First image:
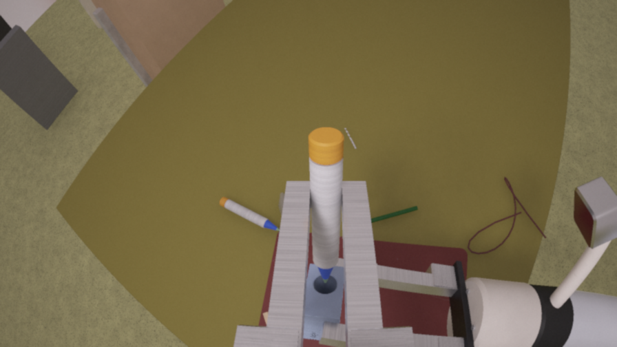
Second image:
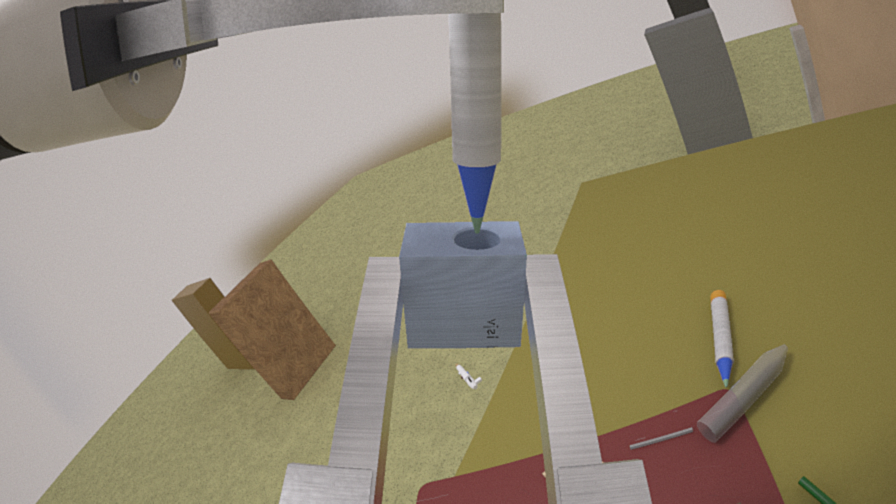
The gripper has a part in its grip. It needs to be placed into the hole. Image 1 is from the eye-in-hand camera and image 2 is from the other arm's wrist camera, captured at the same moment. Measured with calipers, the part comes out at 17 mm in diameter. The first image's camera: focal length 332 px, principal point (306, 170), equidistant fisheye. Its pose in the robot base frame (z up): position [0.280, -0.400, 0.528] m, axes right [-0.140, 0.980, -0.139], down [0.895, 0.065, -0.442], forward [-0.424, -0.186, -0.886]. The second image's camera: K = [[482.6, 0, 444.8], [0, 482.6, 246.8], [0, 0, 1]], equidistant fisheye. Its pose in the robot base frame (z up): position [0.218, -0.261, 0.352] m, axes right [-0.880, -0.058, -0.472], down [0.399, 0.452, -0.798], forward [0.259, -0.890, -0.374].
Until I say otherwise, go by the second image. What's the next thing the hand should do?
It's lined up and straight, so slide it straight in.
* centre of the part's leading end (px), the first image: (325, 282)
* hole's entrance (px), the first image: (325, 283)
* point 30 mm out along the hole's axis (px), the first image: (325, 259)
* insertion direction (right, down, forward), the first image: [0.04, 0.79, 0.61]
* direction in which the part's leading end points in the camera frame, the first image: [0.04, 0.79, 0.61]
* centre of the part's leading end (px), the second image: (477, 232)
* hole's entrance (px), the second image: (477, 237)
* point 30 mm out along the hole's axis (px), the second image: (476, 161)
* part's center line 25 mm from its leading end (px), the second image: (476, 169)
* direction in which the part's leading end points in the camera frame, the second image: [0.03, 0.88, 0.47]
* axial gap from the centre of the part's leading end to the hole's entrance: 2.2 mm
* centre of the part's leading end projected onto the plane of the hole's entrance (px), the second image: (477, 237)
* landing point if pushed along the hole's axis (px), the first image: (325, 283)
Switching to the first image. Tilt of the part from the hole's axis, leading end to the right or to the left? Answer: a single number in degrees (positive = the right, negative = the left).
0
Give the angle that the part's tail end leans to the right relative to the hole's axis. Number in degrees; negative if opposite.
0
